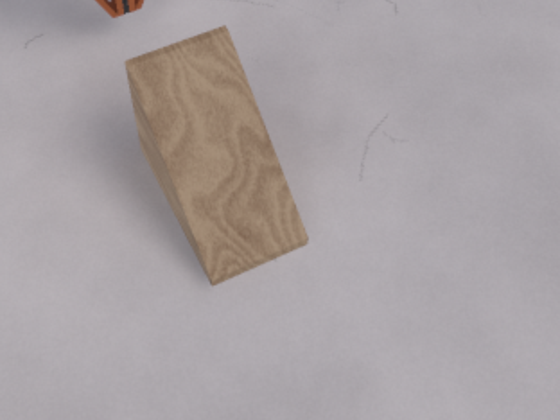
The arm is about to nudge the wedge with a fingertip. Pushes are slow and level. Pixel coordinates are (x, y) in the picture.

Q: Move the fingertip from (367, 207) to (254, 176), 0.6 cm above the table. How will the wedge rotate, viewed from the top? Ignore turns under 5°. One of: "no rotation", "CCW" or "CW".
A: CW
